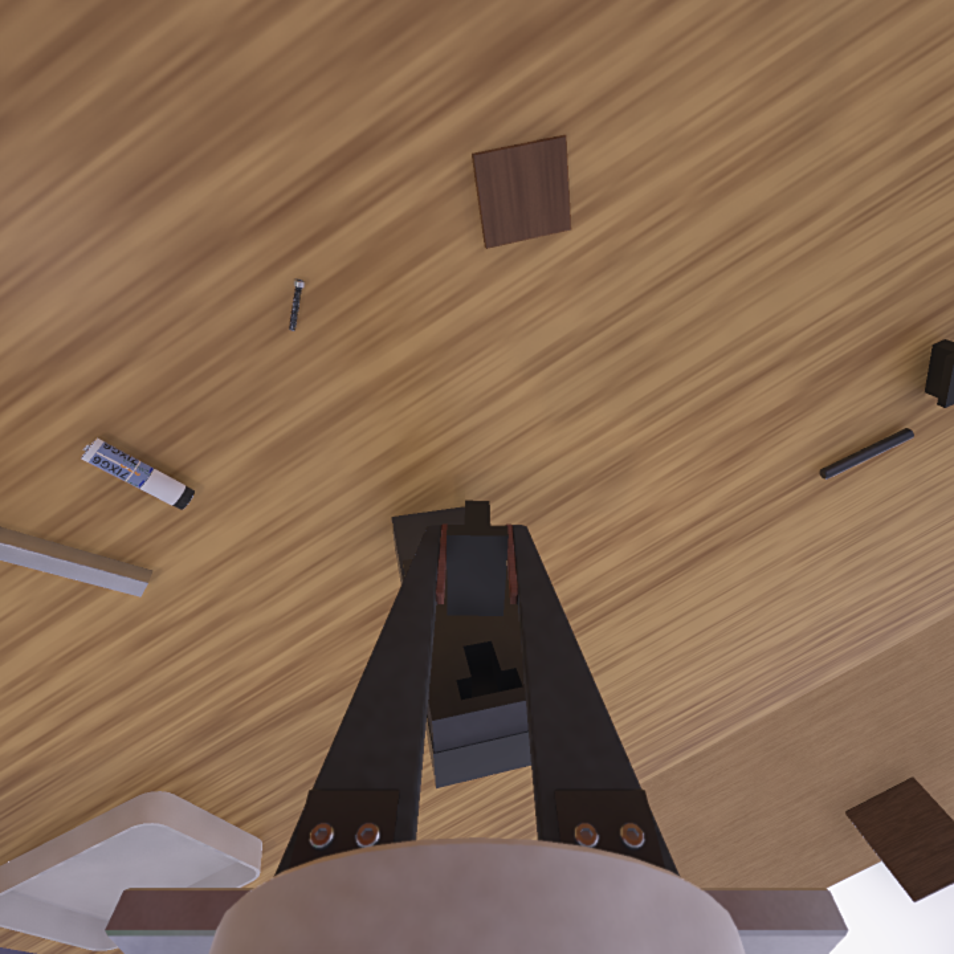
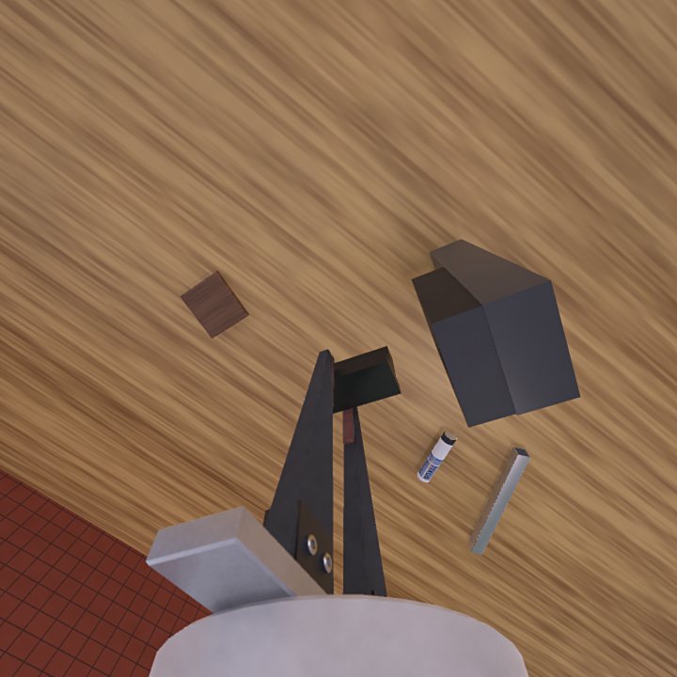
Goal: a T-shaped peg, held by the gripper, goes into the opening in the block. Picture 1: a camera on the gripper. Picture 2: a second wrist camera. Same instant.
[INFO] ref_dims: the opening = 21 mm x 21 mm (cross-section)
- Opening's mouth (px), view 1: (484, 667)
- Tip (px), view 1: (475, 595)
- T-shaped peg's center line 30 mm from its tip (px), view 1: (477, 525)
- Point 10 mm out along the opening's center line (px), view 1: (484, 647)
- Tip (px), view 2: (392, 364)
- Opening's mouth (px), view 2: (443, 361)
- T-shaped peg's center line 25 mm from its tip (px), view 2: (339, 381)
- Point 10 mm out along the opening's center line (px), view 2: (418, 370)
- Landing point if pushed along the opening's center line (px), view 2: (438, 348)
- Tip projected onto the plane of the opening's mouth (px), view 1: (475, 636)
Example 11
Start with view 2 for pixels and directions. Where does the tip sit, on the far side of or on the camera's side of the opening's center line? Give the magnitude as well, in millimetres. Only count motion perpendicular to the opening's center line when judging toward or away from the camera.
Far side, 12.5 mm
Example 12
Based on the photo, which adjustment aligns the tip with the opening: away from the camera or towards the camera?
Towards
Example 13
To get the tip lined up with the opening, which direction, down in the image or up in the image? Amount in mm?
Down, 5.7 mm
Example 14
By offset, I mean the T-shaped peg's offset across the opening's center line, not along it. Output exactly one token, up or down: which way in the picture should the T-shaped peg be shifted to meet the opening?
down
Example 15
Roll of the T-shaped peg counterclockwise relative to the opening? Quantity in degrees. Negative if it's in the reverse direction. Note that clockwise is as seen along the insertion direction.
-13.6
